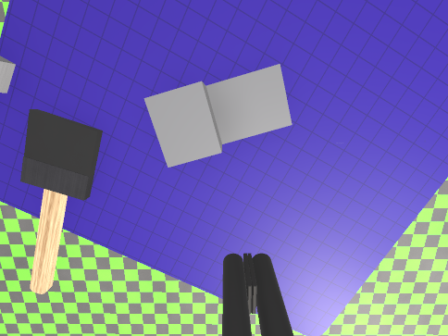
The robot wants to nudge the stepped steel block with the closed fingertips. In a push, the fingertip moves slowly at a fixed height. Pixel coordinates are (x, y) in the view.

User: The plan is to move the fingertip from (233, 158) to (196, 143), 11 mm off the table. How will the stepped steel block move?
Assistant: It slides, and turns clockwise by about 15° (seen from above).
